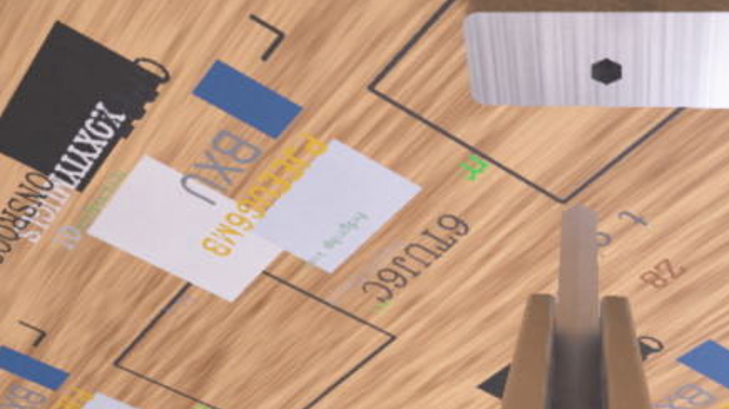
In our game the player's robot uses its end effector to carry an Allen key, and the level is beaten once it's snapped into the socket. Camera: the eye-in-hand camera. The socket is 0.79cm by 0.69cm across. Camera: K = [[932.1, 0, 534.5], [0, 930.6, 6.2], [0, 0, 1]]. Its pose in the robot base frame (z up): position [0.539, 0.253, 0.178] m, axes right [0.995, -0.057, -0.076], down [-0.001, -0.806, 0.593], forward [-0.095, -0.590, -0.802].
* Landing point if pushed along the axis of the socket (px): (586, 67)

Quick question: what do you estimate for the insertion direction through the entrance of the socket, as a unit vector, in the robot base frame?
[0.00, 0.00, -1.00]
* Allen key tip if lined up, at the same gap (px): (602, 225)

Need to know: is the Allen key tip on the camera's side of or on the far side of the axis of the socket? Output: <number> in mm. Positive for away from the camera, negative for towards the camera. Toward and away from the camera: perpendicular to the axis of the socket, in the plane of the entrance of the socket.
-1.1

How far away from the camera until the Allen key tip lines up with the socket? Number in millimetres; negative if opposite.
1.1
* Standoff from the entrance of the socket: 43.4 mm

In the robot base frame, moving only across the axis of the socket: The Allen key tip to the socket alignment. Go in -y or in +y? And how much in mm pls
-y, 1.3 mm

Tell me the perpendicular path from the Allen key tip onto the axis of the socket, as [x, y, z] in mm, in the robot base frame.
[4.3, -1.3, 0.0]

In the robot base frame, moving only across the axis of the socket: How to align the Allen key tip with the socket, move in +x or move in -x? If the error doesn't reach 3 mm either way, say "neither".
+x
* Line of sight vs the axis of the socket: 40°
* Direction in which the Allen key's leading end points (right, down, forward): [0.05, -0.25, 0.97]
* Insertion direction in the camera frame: [0.08, -0.59, 0.80]

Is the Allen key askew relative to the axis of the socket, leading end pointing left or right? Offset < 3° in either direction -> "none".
none

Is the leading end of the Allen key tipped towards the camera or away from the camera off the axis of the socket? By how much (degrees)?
Away, 22°

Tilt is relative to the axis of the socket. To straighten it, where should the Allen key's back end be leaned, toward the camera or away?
It should be leaned away from the camera.
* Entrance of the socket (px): (606, 71)
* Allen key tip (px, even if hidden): (579, 220)
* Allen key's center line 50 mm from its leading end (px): (576, 401)
